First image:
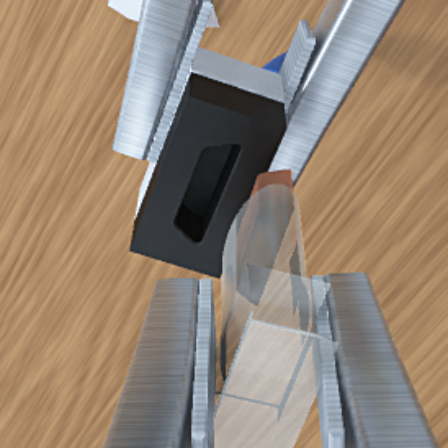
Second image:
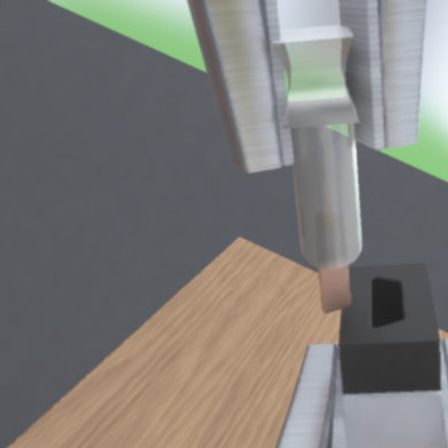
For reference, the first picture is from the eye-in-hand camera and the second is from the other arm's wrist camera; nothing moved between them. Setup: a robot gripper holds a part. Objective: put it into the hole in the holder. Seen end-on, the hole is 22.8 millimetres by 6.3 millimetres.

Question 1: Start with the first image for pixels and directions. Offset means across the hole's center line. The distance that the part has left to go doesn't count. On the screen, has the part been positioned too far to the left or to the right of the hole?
It has been positioned too far to the right.
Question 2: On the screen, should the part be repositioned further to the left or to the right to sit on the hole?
It should be repositioned further to the left.
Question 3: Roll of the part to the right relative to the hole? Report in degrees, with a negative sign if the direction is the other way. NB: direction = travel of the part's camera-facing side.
-4
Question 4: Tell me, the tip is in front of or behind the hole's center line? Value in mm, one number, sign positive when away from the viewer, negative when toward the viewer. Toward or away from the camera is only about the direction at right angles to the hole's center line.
2.3
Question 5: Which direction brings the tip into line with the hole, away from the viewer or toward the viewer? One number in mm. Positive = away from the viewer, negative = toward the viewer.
-2.3
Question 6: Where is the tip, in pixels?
(259, 213)
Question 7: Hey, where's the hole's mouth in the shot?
(204, 192)
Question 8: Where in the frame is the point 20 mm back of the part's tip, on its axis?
(261, 277)
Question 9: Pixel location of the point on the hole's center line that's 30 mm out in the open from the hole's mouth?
(199, 287)
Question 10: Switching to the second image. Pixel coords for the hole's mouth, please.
(386, 299)
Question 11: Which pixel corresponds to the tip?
(335, 289)
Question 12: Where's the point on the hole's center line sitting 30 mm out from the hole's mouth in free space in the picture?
(379, 156)
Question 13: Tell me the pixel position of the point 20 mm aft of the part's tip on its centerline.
(327, 194)
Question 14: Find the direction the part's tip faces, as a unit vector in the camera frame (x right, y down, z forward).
[0.08, 0.91, 0.42]
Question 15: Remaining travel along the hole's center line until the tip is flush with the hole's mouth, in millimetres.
3.6 mm
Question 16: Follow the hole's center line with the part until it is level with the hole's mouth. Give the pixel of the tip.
(336, 304)
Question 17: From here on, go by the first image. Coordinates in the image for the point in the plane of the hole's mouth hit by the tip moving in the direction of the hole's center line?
(259, 203)
